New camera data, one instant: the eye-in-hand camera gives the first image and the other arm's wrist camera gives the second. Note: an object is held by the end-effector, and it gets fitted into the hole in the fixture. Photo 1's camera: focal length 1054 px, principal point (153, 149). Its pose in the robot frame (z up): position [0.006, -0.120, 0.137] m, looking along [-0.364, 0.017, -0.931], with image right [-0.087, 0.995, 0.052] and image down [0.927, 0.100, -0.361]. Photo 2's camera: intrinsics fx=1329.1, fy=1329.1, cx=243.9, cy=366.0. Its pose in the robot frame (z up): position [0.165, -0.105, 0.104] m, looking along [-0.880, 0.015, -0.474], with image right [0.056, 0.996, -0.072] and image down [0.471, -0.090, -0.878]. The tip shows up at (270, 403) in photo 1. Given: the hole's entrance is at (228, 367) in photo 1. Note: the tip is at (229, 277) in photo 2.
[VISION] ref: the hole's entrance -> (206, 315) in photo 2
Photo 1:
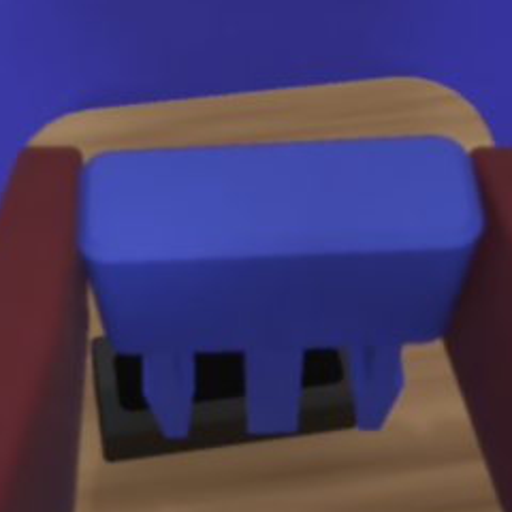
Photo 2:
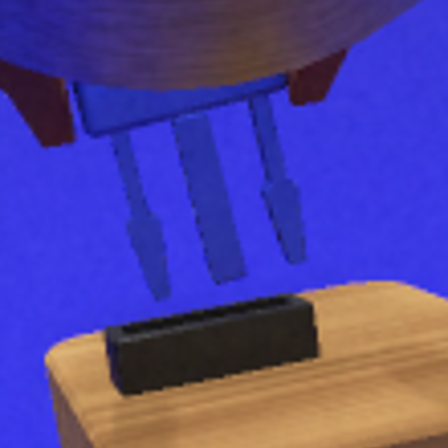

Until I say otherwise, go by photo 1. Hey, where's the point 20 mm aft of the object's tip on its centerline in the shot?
(271, 322)
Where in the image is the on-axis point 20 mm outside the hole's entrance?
(242, 281)
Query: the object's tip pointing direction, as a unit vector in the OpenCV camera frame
[0.08, 0.56, 0.82]
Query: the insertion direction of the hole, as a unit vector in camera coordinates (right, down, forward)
[-0.01, 0.59, 0.81]
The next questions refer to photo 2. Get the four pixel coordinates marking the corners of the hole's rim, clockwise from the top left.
(118, 327), (281, 295), (295, 303), (126, 335)
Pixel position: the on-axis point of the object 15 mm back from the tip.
(203, 176)
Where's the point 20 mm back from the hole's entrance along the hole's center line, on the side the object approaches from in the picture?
(186, 183)
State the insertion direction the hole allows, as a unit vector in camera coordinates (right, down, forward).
[0.14, 0.96, 0.24]
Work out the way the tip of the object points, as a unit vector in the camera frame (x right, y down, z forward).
[0.24, 0.93, 0.27]
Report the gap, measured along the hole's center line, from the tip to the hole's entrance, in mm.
6.4
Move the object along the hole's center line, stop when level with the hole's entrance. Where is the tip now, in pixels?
(235, 319)
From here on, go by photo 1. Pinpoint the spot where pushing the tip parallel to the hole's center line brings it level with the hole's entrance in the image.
(264, 426)
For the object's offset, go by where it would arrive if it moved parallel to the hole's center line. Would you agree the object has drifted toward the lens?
Yes
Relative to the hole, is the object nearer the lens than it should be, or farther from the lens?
Nearer
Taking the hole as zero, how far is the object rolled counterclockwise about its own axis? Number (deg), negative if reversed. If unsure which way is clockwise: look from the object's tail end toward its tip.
-8
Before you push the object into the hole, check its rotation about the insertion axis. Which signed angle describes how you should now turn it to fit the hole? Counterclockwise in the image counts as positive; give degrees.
+8°
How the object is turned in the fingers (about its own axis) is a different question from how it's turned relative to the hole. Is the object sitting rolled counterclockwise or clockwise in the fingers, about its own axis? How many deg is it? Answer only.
0 deg
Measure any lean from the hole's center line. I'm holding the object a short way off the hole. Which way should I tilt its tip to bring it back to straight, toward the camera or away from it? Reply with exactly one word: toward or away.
toward
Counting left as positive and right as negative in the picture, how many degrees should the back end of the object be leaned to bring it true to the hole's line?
-5°
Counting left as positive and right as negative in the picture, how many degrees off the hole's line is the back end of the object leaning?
5°
